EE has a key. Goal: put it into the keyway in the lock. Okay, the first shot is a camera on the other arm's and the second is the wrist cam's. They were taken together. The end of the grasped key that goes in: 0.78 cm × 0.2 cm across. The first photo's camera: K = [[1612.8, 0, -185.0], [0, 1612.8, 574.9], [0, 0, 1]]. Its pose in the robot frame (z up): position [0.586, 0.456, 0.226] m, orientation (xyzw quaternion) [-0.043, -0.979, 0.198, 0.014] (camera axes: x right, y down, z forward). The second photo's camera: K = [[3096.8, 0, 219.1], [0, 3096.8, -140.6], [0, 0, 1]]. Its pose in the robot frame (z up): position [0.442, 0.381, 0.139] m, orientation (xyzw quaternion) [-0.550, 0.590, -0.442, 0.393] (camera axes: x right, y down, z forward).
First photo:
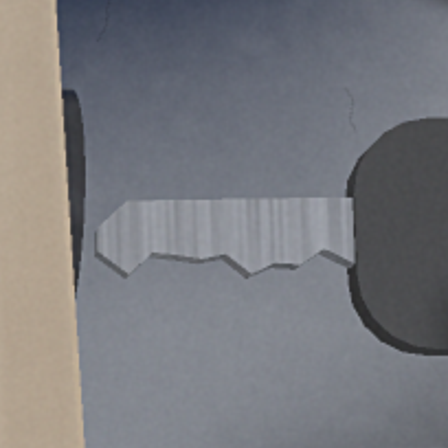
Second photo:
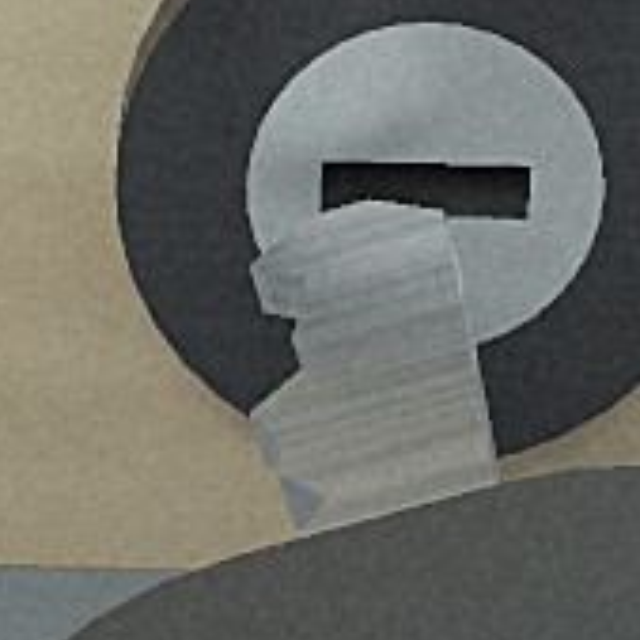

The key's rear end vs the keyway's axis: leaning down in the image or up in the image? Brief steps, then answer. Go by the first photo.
Tip at (95, 242)
30 mm back along its center line: (397, 237)
If it were straight, that would be at (395, 246)
The difference has a component of 8.5 px up in the image
At about 10.27 px/mm, that's 8.5 / 10.27 = 0.8 mm
Its rear end leans asin(0.8 / 30) = 2° that way, so its tip points down in the image
Answer: up

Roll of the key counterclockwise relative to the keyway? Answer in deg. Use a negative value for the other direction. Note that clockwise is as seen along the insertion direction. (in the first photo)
18

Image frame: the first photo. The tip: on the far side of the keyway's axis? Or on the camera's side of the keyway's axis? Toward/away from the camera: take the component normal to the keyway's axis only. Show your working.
The first photo: tip at (95, 242), keyway at (64, 213)
The second photo: tip at (345, 231), keyway at (425, 189)
Let g be the gap along the axis, d the offset away from the first photo's camera, and s the offset downward in the first photo
s ≈ 2.8 mm
In the first photo it looks 3.2 mm out along the axis: 0.99 g - 0.15 d = 3.2
In the second photo it looks 1.2 mm out along the axis: 0.4 g + 0.82 d + 0.4 s = 1.2
Solving: g = 3.0 mm, d = -1.4 mm
Answer: camera's side

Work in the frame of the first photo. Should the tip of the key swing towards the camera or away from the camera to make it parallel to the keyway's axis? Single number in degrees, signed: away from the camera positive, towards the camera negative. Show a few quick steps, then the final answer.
Tip at (95, 242)
30 mm back along its center line: (397, 237)
If it were straight, that would be at (395, 246)
The difference has a component of 1.5 px towards the camera
At about 3.57 px/mm, that's 1.5 / 3.57 = 0.4 mm
Its rear end leans asin(0.4 / 30) = 1° that way, so its tip points away from the camera
Answer: -1

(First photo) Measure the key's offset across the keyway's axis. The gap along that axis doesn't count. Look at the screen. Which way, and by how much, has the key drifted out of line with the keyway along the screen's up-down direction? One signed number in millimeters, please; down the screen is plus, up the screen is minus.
+2.8 mm

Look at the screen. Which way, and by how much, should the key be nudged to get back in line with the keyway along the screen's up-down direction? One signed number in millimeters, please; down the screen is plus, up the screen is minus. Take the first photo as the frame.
-2.8 mm
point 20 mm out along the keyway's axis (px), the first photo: (263, 215)
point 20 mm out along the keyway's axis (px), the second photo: (457, 437)
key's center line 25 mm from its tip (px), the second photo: (381, 556)
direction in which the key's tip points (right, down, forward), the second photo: [0.00, -0.27, 0.96]
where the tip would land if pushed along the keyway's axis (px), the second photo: (343, 198)
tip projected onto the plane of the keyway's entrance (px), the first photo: (65, 242)

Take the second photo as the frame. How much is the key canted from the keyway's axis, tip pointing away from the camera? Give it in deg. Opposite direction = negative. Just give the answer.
1
